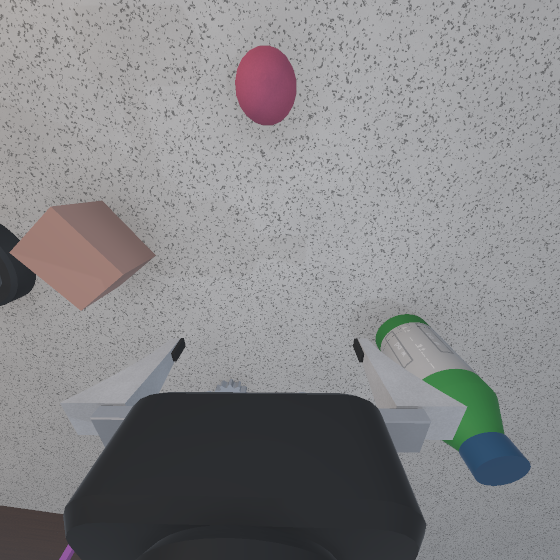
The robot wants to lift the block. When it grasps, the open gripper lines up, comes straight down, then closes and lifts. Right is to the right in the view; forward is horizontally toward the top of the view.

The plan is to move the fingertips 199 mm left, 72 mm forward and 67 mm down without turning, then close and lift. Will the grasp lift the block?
No.

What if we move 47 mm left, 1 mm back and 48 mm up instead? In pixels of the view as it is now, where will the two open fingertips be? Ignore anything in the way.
(38, 412) and (274, 415)

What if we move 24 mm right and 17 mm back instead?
(225, 363) and (387, 363)

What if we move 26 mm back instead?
(191, 372) and (348, 373)

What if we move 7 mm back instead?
(187, 351) and (351, 351)

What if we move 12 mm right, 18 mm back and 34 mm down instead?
(220, 331) and (353, 332)

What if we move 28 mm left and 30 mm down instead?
(164, 315) and (304, 315)

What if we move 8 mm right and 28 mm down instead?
(211, 317) and (354, 317)

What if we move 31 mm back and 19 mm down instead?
(201, 358) and (341, 359)
